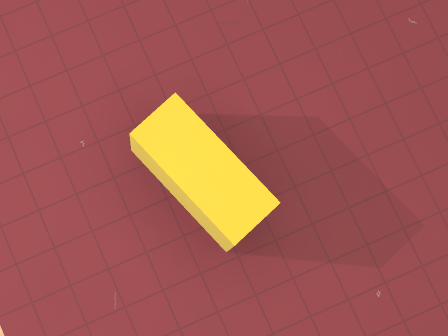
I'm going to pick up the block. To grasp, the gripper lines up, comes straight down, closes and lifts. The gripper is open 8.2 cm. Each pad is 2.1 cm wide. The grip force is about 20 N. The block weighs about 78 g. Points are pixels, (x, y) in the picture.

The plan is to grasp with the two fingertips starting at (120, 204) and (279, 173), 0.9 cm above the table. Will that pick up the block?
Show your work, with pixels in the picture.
Way in: clear.
The fingers overlap it by 3.2 cm from their tips.
Width at the pads: 4.2 cm
Once gripped, the pads press on it head-on.
Weight: about 78 g
Center of mass: (201, 175), 0.6 cm horizontally from the middle of where it's gripped
The pads can hold that.
Answer: Yes
